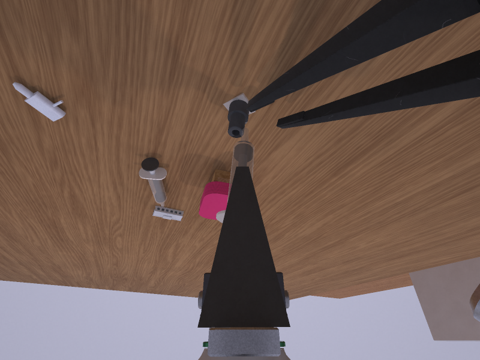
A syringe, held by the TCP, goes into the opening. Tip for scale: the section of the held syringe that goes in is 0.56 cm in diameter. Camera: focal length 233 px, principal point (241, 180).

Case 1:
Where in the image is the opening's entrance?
(235, 132)
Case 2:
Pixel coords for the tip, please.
(245, 130)
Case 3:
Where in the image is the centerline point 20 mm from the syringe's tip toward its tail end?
(243, 151)
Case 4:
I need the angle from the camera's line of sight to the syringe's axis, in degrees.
44
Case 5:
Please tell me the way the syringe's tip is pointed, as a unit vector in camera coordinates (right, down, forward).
[0.07, -0.83, 0.55]
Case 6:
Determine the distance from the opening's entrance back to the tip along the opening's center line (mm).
0.2
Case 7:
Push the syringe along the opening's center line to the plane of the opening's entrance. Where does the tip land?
(245, 129)
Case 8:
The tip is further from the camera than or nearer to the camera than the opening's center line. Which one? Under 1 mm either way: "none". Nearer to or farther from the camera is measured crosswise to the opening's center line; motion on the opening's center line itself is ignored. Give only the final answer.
nearer
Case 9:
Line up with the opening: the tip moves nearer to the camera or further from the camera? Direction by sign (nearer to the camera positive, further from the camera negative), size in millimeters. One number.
-4.2
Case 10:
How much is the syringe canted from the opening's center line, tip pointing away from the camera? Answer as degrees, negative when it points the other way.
+2
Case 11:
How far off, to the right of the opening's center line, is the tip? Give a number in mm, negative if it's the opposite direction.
+6.8
